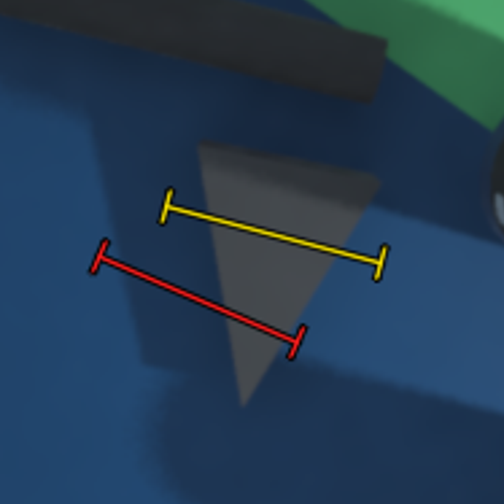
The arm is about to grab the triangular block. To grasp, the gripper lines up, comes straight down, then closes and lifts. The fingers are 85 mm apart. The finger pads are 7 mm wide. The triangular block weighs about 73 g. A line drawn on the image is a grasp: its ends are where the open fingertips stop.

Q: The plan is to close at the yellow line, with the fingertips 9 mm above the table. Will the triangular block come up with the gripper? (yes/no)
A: yes
